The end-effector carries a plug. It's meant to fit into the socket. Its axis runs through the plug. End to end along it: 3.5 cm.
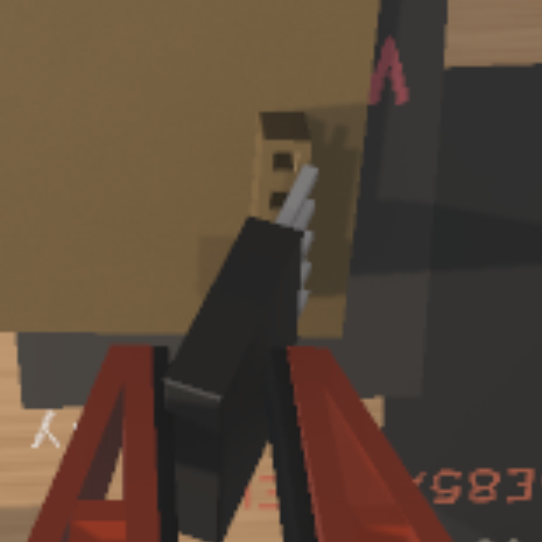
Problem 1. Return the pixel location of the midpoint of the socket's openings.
[278, 239]
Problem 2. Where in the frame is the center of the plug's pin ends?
[306, 234]
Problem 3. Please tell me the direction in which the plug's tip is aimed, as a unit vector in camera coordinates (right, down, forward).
[0.41, -0.69, 0.59]
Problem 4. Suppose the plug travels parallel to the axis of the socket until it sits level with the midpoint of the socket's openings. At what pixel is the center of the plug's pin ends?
[302, 214]
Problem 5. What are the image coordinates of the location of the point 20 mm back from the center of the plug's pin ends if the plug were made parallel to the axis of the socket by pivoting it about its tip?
[325, 333]
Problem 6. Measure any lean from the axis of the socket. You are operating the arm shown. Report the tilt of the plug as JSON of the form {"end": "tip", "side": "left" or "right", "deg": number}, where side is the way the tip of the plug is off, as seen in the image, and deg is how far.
{"end": "tip", "side": "right", "deg": 27}
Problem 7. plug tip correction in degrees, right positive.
-27
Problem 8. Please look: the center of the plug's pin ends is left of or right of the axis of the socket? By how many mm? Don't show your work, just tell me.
3.2 mm right
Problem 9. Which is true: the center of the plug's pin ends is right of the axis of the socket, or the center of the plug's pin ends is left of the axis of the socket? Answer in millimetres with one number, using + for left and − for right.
-3.2
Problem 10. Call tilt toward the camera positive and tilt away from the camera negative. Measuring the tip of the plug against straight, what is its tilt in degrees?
+12°
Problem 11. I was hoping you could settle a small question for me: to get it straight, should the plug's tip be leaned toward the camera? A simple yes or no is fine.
No
